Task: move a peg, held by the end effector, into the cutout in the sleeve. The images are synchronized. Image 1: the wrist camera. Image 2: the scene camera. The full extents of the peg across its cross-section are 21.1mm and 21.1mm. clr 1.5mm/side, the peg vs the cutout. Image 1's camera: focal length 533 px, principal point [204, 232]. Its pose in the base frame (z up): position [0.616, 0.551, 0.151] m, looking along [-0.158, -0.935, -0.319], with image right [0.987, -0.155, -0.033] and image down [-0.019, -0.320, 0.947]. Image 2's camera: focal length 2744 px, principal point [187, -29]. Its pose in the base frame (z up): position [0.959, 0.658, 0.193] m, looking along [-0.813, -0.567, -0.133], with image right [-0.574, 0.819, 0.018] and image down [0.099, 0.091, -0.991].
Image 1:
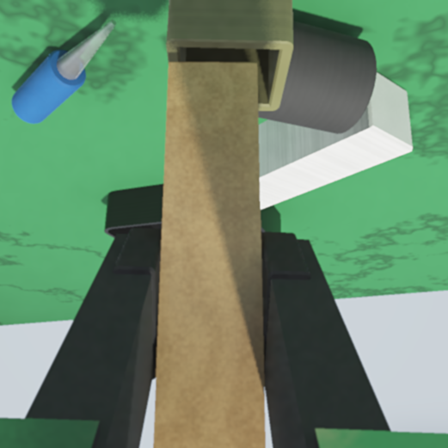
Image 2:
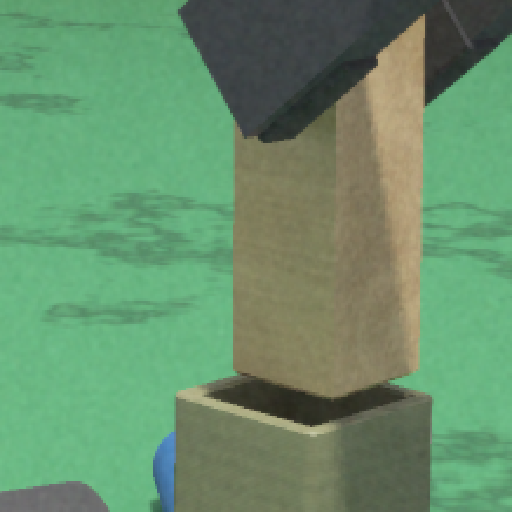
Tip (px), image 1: [212, 85]
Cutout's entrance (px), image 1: [227, 79]
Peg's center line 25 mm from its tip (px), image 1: [211, 174]
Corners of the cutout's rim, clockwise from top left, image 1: [179, 48], [279, 51], [268, 105], [183, 103]
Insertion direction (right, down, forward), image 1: [0.03, -0.95, 0.32]
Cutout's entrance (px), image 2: [304, 394]
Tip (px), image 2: [325, 374]
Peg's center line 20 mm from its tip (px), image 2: [327, 252]
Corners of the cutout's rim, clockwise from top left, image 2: [197, 392], [297, 364], [411, 395], [311, 425]
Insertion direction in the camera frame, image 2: [-0.02, 0.99, 0.13]
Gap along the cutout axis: 3 mm
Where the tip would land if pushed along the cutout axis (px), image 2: [325, 390]
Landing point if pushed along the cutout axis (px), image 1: [212, 76]

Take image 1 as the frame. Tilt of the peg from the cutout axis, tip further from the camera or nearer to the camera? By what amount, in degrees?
0 degrees

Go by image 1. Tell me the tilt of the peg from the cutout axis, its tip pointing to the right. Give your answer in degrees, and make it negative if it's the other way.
-1
